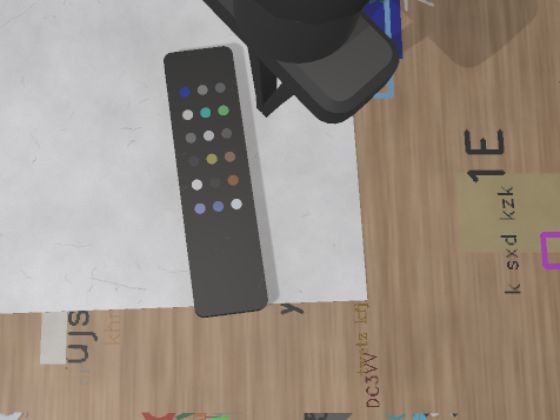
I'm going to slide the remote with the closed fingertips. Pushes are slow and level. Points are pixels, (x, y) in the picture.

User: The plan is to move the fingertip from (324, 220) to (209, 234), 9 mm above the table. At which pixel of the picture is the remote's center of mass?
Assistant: (214, 179)

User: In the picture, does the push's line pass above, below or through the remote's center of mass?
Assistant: Below it

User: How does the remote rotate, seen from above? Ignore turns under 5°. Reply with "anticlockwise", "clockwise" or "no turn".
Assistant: clockwise
